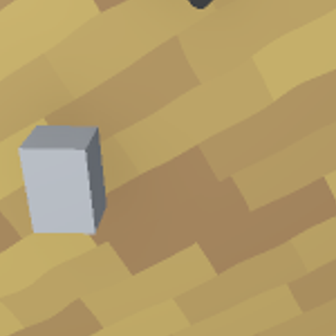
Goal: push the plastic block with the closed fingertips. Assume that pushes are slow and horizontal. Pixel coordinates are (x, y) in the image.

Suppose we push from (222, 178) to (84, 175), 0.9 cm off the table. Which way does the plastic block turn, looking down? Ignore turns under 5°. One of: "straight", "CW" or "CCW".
straight
